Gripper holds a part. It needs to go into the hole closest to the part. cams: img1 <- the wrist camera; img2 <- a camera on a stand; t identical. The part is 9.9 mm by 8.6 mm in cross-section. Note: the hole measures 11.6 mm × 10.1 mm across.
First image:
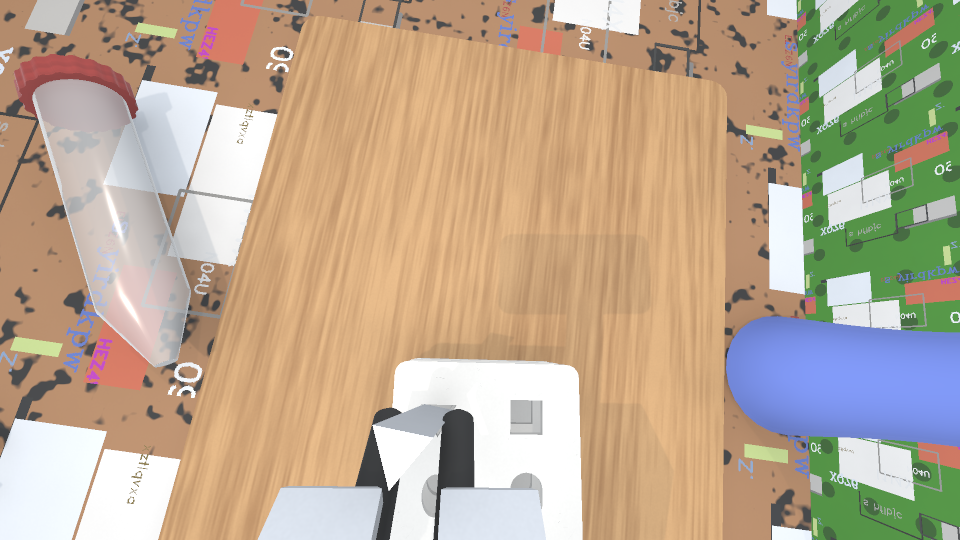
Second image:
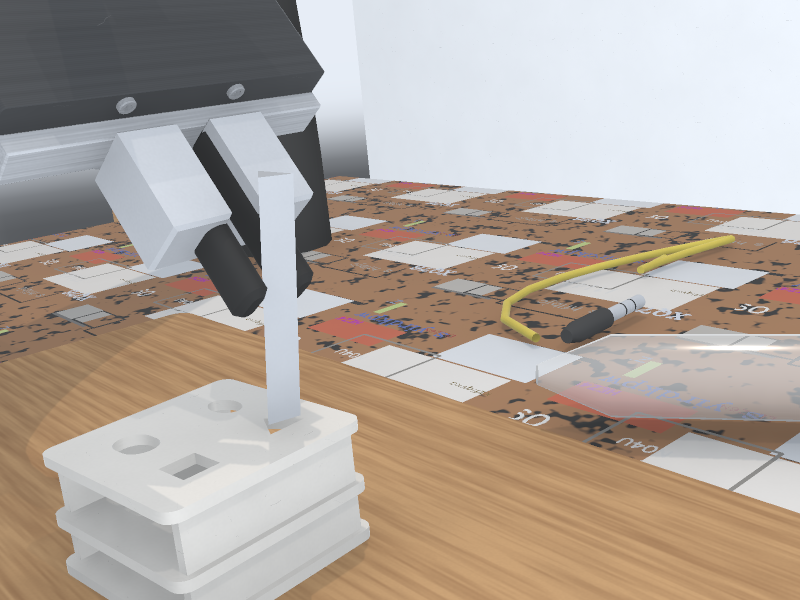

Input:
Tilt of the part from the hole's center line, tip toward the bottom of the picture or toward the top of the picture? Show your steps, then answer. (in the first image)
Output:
Tip at (437, 416)
50 mm back along its center line: (413, 437)
If it were straight, that would be at (423, 462)
The difference has a component of 25.1 px toward the top of the picture
At about 5.52 px/mm, that's 25.1 / 5.52 = 4.5 mm
Its tail end leans asin(4.5 / 50) = 5° that way, so its tip points toward the bottom of the picture
=> Down
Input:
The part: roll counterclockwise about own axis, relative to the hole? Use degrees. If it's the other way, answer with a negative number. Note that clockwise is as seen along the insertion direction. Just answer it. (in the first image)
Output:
-10
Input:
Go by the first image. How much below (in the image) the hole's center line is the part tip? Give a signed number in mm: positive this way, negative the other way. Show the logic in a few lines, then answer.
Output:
Tip at (437, 416), hole at (438, 415)
Gap along the axis ≈ 2.1 mm
Pushed straight in, it lands at (437, 415)
Its miss has a component of 0.3 px toward the top of the picture
Scale that way ≈ 3.23 px/mm
Offset = 0.3 / 3.23 = 0.1 mm
=> -0.1
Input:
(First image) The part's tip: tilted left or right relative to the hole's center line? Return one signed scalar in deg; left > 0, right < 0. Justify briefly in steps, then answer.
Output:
Tip at (437, 416)
50 mm back along its center line: (413, 437)
If it were straight, that would be at (423, 462)
The difference has a component of 10.7 px left
At about 5.17 px/mm, that's 10.7 / 5.17 = 2.1 mm
Its tail end leans asin(2.1 / 50) = 2° that way, so its tip points right
=> -2
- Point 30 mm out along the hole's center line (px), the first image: (432, 436)
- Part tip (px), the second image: (279, 416)
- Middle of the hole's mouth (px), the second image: (279, 423)
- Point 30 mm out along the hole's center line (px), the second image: (264, 317)
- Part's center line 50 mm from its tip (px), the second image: (272, 234)
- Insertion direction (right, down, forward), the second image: [0.09, 0.96, 0.27]
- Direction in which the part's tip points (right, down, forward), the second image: [-0.01, 0.95, 0.30]
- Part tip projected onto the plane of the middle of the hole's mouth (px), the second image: (280, 423)
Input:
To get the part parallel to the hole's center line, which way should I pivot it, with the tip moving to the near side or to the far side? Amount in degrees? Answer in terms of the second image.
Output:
Near side, 3 deg
